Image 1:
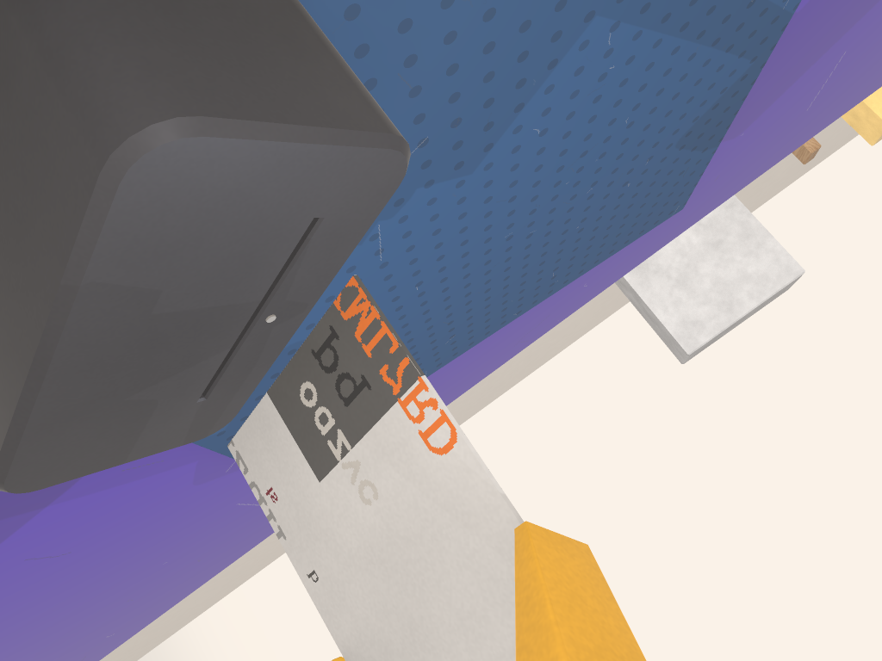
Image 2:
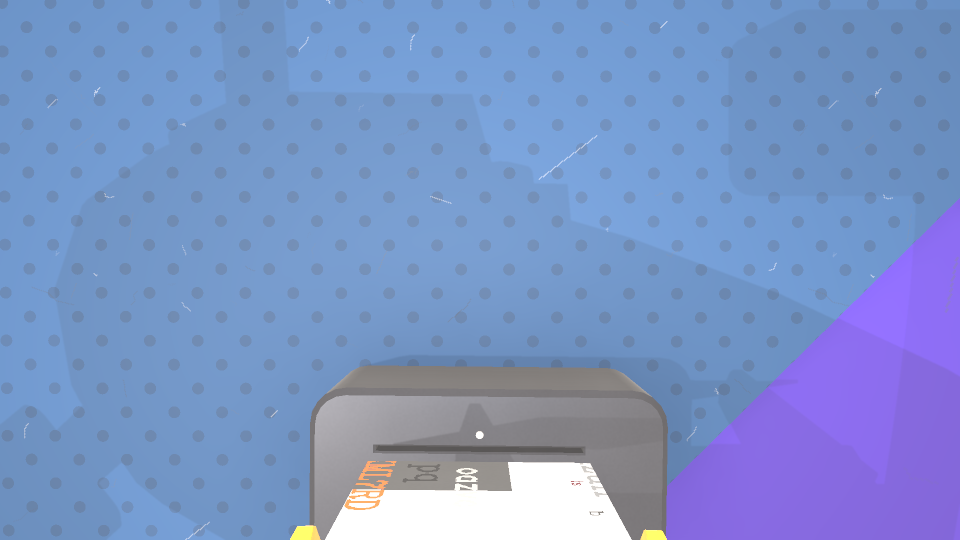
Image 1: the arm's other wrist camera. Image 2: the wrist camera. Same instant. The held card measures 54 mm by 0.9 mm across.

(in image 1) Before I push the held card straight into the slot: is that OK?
Yes. It's lined up and straight, so push it straight in.
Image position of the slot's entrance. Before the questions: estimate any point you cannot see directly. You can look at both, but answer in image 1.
(253, 320)
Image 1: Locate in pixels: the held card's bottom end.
(283, 370)
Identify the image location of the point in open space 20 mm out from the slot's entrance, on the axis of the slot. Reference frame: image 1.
(305, 407)
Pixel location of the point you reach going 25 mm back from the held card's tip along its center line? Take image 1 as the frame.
(353, 486)
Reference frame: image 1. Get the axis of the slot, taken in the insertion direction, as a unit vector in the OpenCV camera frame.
[-0.55, -0.78, 0.29]
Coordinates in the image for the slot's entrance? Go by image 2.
(479, 449)
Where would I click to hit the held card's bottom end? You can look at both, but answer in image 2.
(478, 463)
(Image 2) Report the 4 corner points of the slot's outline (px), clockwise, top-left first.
(378, 446), (579, 448), (579, 453), (378, 451)
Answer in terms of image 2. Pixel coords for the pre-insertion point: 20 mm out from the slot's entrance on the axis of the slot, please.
(479, 474)
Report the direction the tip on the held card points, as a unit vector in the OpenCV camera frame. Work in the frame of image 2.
[0.00, -0.02, 1.00]
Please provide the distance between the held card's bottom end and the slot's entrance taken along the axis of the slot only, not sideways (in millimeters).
11.7
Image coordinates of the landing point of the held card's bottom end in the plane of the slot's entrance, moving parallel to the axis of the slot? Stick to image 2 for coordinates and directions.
(478, 449)
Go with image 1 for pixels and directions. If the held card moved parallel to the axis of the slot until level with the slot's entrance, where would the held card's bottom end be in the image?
(253, 320)
